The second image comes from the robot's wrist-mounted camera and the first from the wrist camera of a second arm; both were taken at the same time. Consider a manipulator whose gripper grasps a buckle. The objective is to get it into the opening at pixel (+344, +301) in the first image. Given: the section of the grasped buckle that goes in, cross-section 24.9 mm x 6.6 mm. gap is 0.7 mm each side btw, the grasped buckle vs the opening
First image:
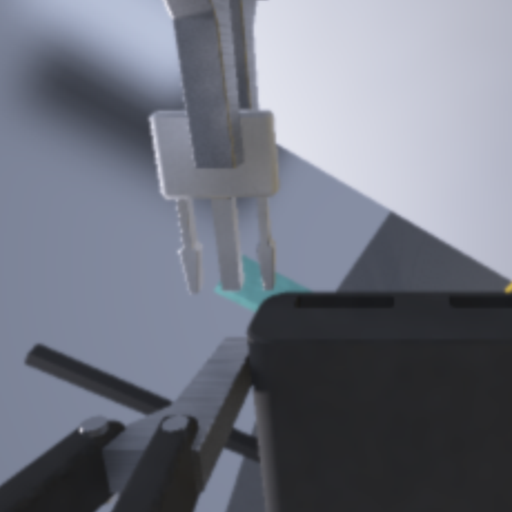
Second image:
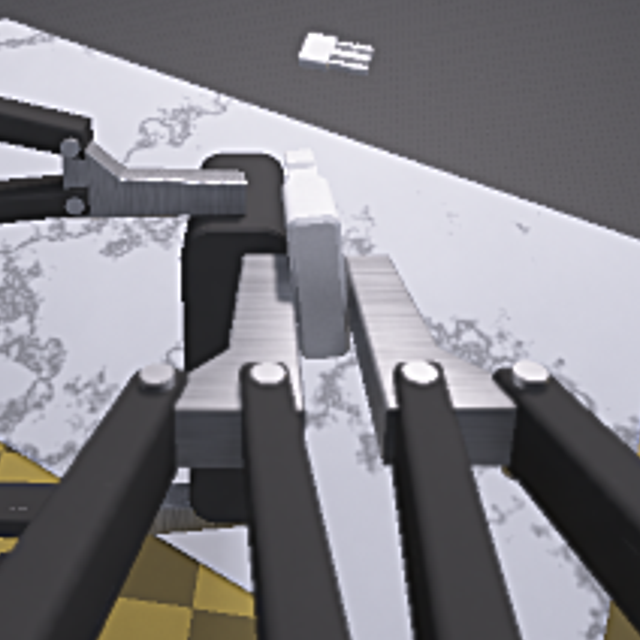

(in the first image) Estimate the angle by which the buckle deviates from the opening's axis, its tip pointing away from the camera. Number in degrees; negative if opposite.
0
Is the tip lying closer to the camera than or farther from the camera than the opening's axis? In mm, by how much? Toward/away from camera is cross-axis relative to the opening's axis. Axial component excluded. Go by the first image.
farther, 15.4 mm
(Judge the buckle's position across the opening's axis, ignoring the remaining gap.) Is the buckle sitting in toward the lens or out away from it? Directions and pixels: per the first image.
out
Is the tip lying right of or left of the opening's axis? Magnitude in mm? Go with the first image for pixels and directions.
left, 29.3 mm
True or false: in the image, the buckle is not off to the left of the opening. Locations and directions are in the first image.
False
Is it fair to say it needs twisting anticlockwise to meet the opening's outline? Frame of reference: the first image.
No
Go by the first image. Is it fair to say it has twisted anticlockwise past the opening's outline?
Yes
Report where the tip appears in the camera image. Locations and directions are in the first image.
(233, 287)
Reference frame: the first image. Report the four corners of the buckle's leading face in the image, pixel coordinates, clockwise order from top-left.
(194, 284), (275, 281), (273, 290), (189, 293)
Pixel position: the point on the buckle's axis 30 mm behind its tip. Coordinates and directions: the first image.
(221, 182)
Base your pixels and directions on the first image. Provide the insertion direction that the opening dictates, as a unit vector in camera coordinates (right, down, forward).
[0.00, 0.93, 0.36]
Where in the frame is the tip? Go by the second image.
(302, 194)
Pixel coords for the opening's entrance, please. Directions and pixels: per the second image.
(264, 309)
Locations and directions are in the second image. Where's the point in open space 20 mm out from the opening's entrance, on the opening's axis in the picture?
(265, 355)
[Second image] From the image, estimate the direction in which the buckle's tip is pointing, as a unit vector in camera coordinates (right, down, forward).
[-0.01, -0.31, 0.95]
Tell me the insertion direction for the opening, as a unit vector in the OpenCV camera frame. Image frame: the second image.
[-0.01, -0.31, 0.95]
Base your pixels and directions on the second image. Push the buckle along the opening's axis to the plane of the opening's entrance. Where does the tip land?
(302, 193)
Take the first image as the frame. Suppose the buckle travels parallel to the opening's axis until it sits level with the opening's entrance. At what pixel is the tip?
(233, 287)
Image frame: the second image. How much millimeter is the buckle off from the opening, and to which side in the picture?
11.9 mm to the right
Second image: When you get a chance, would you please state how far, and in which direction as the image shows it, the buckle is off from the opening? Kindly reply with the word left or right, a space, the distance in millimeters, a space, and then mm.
right 11.9 mm
